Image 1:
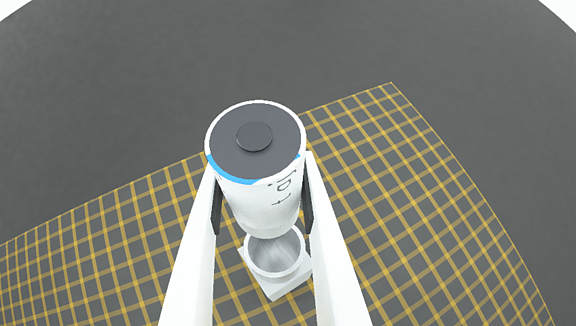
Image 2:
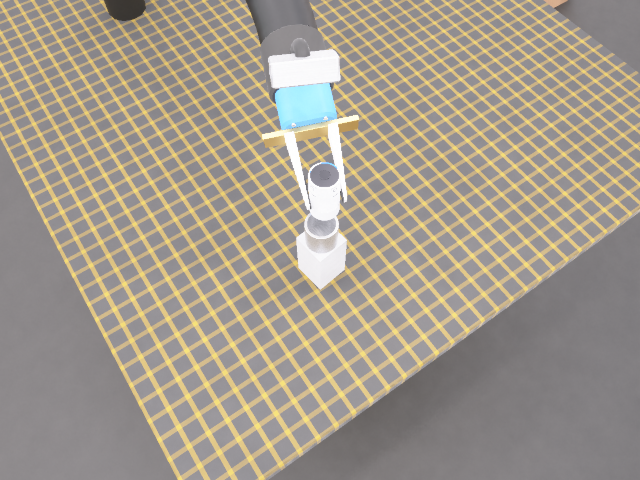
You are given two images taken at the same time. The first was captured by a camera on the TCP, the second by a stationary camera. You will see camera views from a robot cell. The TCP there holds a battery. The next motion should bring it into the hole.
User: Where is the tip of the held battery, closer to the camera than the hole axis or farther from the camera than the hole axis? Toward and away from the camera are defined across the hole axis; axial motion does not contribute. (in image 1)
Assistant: farther
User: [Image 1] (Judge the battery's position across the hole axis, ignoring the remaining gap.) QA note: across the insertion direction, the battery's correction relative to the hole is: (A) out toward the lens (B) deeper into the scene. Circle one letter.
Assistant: A
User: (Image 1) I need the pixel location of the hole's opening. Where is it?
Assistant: (274, 246)
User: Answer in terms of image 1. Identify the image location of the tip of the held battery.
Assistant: (266, 207)
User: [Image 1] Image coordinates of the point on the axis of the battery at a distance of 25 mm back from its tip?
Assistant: (262, 186)
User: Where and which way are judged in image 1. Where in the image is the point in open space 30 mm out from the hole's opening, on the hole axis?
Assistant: (271, 234)
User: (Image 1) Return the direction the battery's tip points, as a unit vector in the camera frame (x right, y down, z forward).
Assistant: [0.00, 0.50, 0.86]
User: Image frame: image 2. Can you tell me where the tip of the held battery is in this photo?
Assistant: (324, 207)
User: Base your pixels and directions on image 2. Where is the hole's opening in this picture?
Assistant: (321, 223)
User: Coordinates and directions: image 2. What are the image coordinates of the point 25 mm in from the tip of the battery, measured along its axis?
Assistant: (324, 195)
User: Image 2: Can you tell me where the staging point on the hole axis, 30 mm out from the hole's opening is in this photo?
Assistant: (321, 210)
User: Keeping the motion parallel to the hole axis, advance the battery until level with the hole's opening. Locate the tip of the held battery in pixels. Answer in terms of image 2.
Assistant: (324, 229)
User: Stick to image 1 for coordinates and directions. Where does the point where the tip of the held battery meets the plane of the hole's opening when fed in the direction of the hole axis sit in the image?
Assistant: (271, 234)
